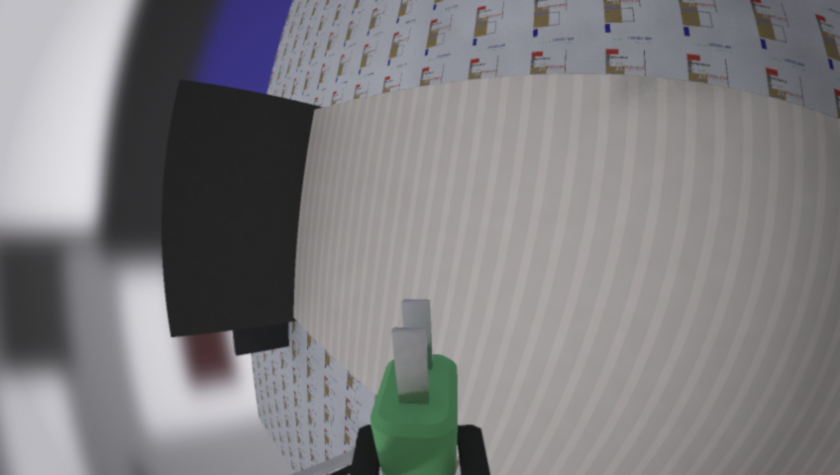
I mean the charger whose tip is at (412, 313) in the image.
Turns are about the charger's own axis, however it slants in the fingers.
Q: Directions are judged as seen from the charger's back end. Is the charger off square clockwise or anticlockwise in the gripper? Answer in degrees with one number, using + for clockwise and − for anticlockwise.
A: -5

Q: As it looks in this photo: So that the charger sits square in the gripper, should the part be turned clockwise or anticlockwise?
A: Anticlockwise

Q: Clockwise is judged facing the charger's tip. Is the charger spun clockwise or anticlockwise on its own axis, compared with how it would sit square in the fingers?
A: Clockwise
